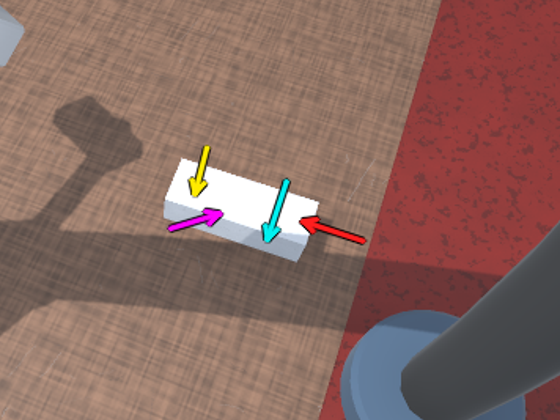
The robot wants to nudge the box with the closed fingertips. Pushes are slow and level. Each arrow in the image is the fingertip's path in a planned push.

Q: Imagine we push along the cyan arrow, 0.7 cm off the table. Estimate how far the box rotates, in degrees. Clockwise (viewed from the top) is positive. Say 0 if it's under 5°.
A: 39
